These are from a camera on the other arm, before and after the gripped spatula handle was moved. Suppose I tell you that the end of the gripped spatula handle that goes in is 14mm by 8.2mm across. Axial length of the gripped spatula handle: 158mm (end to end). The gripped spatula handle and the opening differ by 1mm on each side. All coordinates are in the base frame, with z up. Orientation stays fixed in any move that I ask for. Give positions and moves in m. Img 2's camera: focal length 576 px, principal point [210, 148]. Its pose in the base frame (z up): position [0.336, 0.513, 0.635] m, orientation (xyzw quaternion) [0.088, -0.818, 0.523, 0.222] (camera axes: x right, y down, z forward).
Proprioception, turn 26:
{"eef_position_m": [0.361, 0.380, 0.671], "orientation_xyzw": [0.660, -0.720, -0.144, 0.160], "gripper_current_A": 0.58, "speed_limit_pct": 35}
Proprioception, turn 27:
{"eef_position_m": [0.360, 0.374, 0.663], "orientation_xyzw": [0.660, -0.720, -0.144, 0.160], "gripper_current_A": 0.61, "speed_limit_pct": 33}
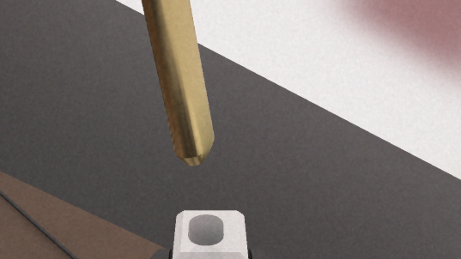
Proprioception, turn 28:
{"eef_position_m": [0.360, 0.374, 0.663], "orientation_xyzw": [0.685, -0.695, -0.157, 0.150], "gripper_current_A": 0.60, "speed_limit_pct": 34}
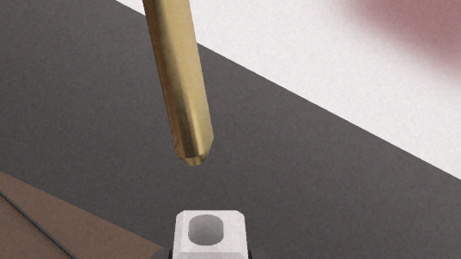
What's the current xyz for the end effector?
[0.360, 0.374, 0.663]

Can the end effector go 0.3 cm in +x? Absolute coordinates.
[0.363, 0.374, 0.663]

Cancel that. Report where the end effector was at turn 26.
[0.361, 0.380, 0.671]
